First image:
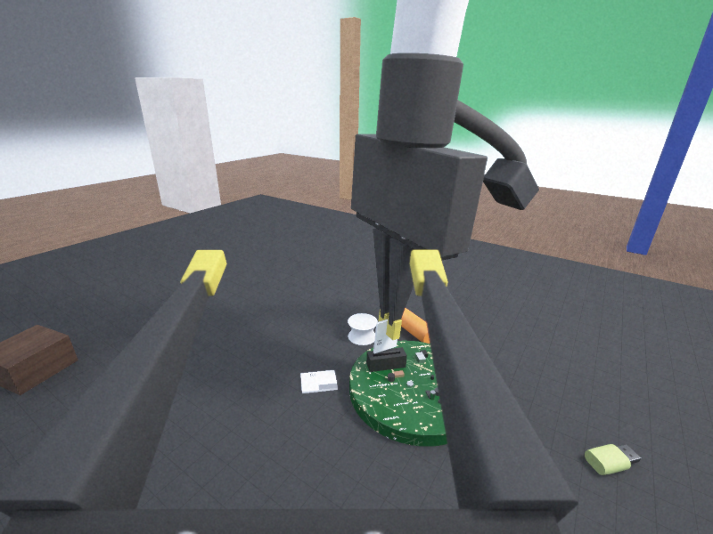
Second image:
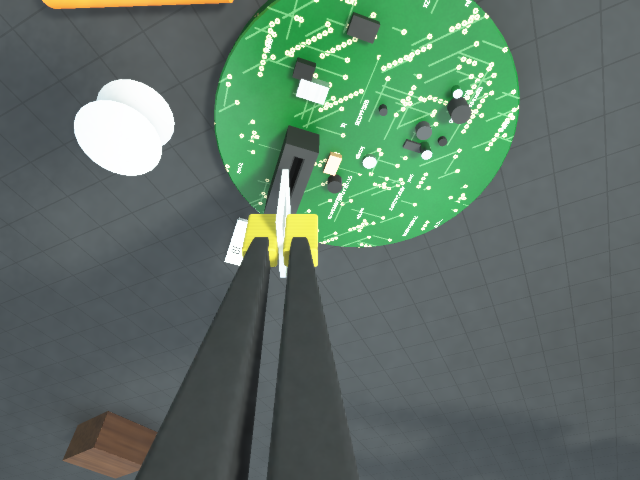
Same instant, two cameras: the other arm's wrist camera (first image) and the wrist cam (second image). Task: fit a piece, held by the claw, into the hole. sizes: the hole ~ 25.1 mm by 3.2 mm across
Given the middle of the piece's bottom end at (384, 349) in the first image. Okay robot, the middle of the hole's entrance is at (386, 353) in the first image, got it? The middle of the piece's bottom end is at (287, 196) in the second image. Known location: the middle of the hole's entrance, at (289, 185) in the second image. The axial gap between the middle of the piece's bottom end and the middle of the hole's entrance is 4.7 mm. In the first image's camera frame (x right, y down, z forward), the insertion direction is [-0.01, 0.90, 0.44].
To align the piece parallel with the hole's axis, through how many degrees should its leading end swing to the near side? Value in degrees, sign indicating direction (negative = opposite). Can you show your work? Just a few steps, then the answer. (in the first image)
If it were straight, the piece would be seen about 52° from end-on
It's seen about 53° from end-on
Its rear end leans 53 - 52 = 1° to the far side, so its leading end points to the near side
=> -1

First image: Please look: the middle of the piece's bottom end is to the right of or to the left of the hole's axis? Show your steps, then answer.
Leading end at (384, 349), hole at (386, 353)
Gap along the axis ≈ 4.7 mm
Pushed straight in, it lands at (384, 353)
Its miss has a component of 2.2 px left
Scale that way ≈ 1.1 px/mm
Offset = 2.2 / 1.1 = 2.0 mm
=> left

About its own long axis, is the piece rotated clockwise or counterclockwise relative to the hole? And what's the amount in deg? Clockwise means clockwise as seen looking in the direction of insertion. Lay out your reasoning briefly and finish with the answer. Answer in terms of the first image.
Across its leading end, its midline runs from (373, 353) to (395, 346)
Matched to the hole, that would run from (372, 350) to (397, 348)
So it's rolled about 18° counterclockwise
=> counterclockwise, 18°

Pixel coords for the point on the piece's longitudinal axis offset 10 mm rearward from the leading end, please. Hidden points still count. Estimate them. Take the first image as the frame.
(386, 340)

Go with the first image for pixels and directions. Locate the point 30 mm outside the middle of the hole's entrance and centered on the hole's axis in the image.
(388, 326)

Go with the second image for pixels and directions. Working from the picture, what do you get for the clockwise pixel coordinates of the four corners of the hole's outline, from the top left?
(294, 157), (303, 160), (285, 210), (277, 208)

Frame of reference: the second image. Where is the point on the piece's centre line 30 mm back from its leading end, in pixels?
(281, 248)

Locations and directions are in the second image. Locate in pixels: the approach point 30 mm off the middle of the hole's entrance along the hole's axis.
(283, 237)

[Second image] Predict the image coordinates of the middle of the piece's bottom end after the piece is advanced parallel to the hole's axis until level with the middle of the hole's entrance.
(287, 189)
